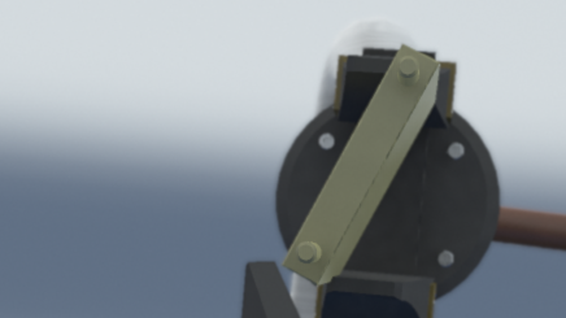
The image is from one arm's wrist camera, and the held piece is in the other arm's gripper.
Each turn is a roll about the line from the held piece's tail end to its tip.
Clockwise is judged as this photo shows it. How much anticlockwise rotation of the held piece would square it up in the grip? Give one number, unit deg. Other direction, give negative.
24

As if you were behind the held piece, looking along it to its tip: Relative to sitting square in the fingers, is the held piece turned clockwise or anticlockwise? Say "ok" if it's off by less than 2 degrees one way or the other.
Anticlockwise

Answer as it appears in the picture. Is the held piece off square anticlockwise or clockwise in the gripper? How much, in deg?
Clockwise, 24 degrees
